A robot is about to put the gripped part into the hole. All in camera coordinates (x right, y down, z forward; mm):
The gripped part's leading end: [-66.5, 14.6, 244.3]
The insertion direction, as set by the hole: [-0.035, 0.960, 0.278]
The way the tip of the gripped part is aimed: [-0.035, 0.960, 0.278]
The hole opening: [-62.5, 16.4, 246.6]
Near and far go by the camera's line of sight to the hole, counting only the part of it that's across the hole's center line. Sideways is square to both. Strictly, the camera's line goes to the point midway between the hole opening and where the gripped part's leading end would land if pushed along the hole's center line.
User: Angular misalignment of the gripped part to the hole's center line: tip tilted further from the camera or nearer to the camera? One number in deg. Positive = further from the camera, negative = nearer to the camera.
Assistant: 0
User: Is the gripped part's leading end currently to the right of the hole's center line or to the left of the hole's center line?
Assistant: Left
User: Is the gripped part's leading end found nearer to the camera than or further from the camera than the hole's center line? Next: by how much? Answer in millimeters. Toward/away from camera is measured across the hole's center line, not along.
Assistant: Nearer, 0.7 mm
